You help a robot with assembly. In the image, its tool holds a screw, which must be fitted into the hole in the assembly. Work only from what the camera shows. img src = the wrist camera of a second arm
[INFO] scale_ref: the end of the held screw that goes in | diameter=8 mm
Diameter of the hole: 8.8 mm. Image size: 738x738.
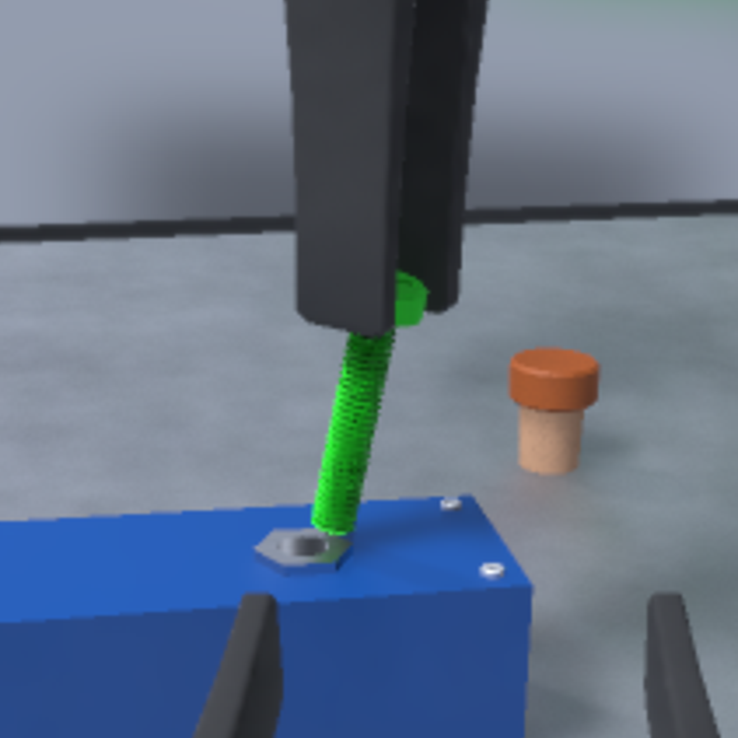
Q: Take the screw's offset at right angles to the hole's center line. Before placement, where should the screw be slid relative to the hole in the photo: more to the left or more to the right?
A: It should be slid more to the left.
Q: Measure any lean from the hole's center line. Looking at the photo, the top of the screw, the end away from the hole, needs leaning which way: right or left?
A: left
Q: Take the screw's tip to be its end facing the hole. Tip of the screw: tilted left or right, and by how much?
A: Left by 10.0°
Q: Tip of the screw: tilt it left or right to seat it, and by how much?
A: Right by 10.0°
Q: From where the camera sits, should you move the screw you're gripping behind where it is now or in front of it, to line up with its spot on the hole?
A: In front
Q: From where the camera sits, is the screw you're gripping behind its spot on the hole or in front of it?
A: Behind
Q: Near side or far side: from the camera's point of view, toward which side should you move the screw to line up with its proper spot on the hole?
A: Near side
